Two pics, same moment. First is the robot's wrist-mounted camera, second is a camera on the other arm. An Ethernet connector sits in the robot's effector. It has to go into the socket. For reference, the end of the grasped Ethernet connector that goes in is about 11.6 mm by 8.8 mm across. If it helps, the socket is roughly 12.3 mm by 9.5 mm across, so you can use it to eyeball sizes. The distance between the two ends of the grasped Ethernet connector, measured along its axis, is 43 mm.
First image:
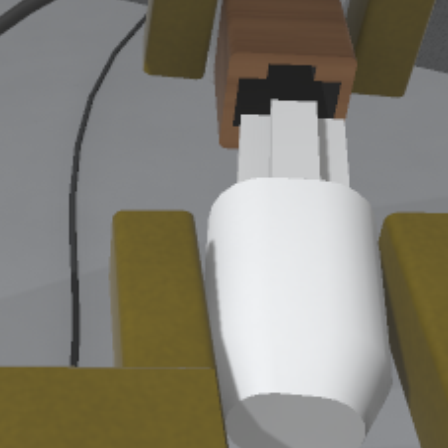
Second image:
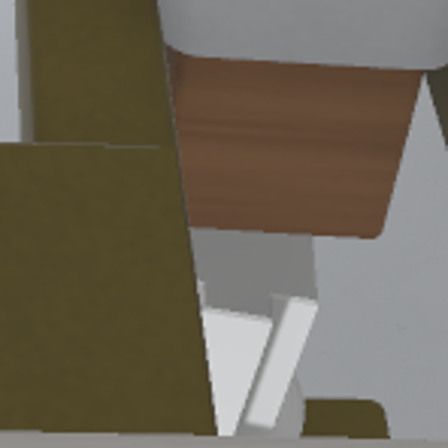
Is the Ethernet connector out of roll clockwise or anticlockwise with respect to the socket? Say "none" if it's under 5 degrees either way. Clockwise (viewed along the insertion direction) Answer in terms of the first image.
none
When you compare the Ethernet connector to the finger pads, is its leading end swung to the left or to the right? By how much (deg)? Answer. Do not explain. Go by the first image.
right, 9 degrees
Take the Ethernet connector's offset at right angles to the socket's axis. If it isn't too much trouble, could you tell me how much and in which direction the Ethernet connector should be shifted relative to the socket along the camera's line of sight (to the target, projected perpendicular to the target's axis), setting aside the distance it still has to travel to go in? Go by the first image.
1.5 mm away from the camera
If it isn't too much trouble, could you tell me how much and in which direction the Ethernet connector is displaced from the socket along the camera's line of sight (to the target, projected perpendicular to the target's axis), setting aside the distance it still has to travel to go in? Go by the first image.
1.5 mm toward the camera
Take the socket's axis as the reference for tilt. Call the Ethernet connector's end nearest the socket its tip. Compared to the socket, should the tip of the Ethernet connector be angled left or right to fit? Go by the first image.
Left.
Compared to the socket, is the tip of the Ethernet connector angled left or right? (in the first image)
Right.
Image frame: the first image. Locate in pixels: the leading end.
[289, 138]
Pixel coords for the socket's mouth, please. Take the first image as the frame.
[286, 104]
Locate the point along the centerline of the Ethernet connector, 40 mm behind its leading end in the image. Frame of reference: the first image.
[294, 405]
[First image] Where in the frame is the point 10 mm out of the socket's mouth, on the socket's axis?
[294, 154]
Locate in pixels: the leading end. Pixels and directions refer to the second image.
[235, 252]
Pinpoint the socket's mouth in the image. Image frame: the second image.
[259, 150]
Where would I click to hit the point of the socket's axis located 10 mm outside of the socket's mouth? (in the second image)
[240, 247]
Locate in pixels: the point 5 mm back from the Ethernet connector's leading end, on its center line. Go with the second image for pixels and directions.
[220, 297]
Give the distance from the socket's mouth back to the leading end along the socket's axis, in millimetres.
9.0 mm
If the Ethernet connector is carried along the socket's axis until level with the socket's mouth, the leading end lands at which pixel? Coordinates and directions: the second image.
[252, 165]
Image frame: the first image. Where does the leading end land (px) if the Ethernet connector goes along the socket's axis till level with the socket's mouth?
[282, 94]
